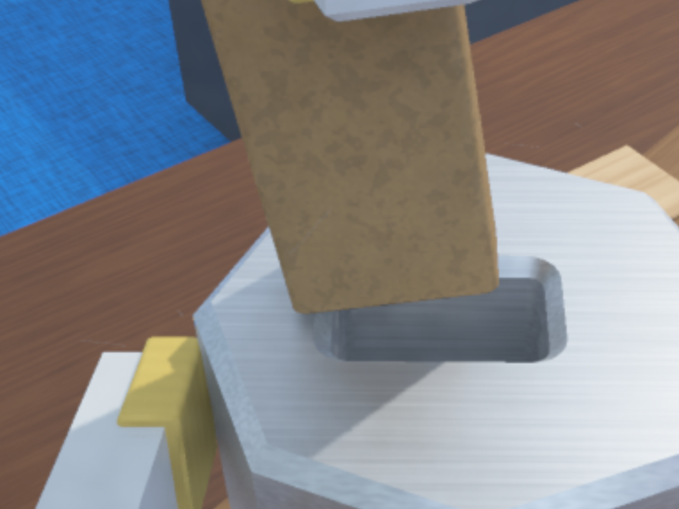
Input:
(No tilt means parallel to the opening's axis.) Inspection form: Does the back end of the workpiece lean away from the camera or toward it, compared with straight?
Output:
The back end leans 3.7° away from the camera.

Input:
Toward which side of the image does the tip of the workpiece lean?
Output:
Right

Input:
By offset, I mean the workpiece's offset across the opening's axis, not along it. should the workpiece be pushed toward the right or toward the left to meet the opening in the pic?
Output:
toward the right

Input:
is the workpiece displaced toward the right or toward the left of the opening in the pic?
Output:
toward the left

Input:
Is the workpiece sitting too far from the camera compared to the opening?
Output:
Yes

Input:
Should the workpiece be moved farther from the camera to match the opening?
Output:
No

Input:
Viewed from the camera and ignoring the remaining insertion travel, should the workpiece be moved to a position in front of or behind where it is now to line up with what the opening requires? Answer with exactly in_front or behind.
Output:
in_front
